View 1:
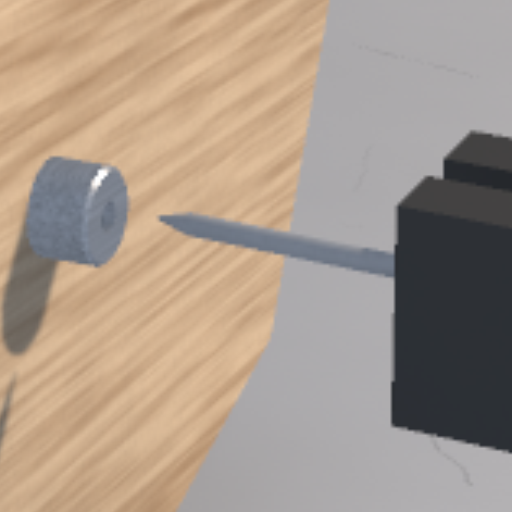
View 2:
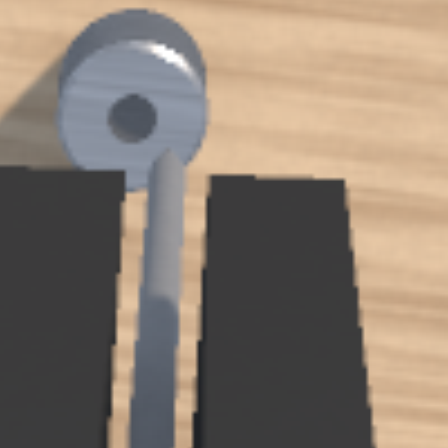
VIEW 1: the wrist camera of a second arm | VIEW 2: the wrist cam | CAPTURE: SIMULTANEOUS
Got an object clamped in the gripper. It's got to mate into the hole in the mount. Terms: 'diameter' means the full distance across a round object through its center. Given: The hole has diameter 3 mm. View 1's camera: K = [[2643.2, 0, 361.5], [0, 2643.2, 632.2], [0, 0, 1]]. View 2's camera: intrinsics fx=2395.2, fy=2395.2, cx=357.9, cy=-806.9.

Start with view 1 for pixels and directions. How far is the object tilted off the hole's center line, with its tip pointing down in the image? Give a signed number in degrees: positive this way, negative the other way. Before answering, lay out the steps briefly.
Tip at (158, 217)
20 mm back along its center line: (360, 259)
If it were straight, that would be at (364, 254)
The difference has a component of 5.2 px down in the image
At about 11.43 px/mm, that's 5.2 / 11.43 = 0.5 mm
Its rear end leans asin(0.5 / 20) = 1° that way, so its tip points up in the image
=> -1
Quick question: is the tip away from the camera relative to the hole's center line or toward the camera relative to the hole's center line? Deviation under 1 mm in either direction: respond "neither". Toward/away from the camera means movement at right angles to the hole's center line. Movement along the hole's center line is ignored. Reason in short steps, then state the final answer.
View 1: tip at (158, 217), hole at (108, 217)
View 2: tip at (168, 150), hole at (132, 119)
Let g be the gap along the axis, d the offset away from view 1's camera, and s the offset downward in view 1
s ≈ -0.7 mm
In view 1 it looks 4.4 mm out along the axis: 0.91 g + 0.41 d = 4.4
In view 2 it looks 2.1 mm across the axis (right is positive): 0.86 d - 0.51 s = 2.1
Solving: g = 3.9 mm, d = 2.0 mm
=> away
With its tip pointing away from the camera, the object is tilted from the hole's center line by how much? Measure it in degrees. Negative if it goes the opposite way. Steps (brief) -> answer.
Tip at (158, 217)
20 mm back along its center line: (360, 259)
If it were straight, that would be at (364, 254)
The difference has a component of 2.4 px toward the camera
At about 3.62 px/mm, that's 2.4 / 3.62 = 0.7 mm
Its rear end leans asin(0.7 / 20) = 2° that way, so its tip points away from the camera
=> 2
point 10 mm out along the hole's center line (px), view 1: (209, 235)
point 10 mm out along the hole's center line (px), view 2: (132, 189)
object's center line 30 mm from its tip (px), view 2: (152, 416)
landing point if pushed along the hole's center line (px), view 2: (167, 124)
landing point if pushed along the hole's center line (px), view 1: (118, 210)
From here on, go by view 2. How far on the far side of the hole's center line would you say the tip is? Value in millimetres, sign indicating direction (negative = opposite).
0.4
